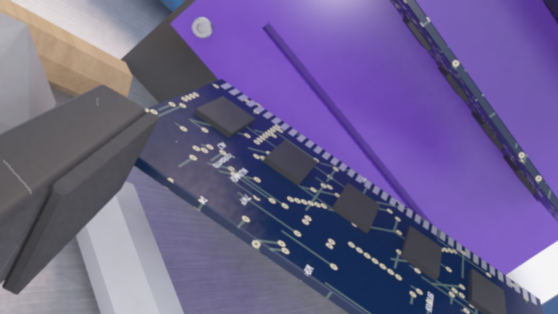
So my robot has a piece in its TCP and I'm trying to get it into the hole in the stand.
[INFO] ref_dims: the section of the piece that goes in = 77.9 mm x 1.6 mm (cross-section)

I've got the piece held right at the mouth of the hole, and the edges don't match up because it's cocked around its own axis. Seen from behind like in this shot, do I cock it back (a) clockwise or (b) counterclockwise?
a

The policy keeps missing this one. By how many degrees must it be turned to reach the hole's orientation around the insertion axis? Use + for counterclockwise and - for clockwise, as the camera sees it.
-18.7°

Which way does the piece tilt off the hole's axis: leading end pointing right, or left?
right

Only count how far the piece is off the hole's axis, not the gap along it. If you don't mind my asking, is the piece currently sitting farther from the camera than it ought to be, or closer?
closer

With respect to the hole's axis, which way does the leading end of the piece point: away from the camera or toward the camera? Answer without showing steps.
away

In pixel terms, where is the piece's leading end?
(379, 192)

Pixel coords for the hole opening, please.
(366, 150)

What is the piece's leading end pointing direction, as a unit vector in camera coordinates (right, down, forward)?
[0.21, -0.33, 0.92]

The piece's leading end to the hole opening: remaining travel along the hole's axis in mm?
33 mm

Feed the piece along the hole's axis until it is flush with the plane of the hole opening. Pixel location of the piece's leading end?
(370, 146)

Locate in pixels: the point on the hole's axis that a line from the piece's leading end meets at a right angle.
(374, 196)
